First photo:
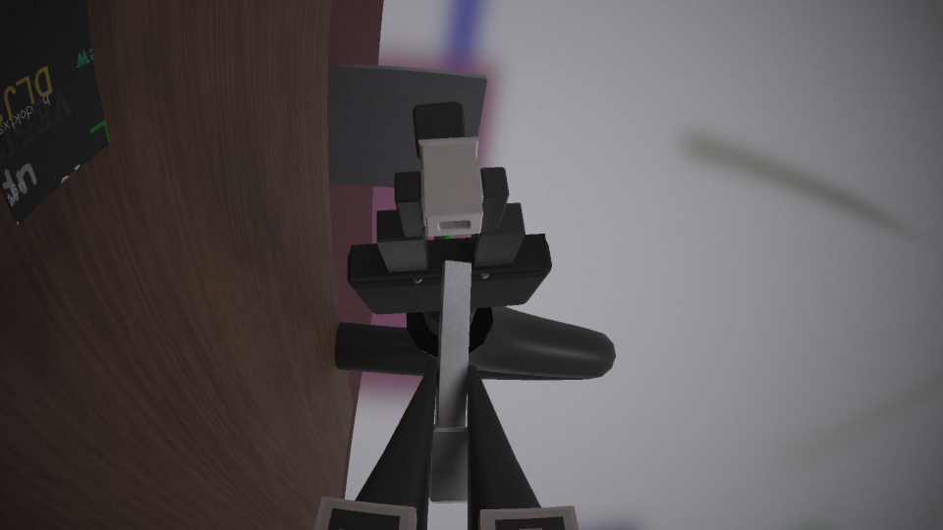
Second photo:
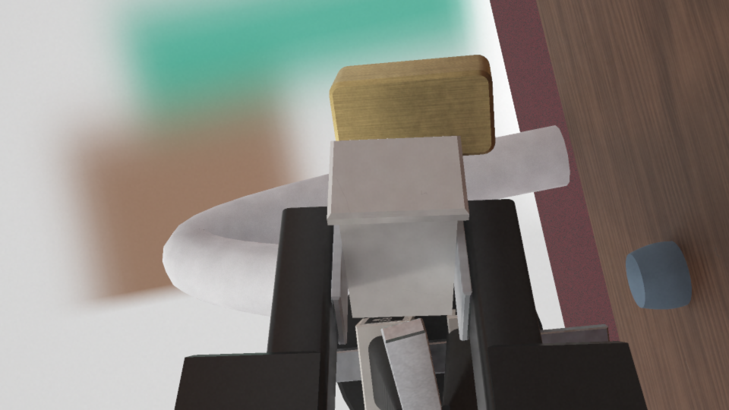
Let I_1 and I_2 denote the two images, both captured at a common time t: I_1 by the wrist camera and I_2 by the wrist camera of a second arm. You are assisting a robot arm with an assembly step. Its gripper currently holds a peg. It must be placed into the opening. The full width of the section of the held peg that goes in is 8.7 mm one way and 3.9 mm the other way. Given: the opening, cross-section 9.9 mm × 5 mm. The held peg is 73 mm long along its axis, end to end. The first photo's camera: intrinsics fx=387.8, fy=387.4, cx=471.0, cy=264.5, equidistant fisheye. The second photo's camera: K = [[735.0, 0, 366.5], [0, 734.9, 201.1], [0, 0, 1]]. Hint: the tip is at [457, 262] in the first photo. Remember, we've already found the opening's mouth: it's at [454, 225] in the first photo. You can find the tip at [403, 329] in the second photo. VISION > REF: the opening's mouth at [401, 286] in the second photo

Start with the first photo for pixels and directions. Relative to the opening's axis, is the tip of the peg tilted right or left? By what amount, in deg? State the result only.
Right, 7.1°

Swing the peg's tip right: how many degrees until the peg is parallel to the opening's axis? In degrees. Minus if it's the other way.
-7.1

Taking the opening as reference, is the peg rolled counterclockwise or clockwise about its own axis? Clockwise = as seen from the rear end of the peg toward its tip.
Clockwise

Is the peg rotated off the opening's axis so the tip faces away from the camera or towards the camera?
Towards

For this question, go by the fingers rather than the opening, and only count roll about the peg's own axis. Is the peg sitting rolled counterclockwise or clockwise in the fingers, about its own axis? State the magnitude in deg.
Clockwise, 11.8°

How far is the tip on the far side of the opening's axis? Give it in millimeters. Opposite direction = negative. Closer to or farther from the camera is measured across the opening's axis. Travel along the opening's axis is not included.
2.0

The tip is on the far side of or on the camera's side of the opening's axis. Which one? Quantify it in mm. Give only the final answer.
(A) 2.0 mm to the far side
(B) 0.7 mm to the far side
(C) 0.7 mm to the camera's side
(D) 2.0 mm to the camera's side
A
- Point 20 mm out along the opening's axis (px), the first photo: [459, 282]
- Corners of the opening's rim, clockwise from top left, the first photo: [439, 222], [469, 220], [469, 228], [439, 230]
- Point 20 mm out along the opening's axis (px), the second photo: [403, 339]
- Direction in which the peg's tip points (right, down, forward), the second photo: [-0.18, -0.71, -0.68]
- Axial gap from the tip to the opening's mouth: 12.5 mm
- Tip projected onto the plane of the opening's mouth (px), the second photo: [401, 295]
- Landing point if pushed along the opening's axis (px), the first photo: [454, 228]
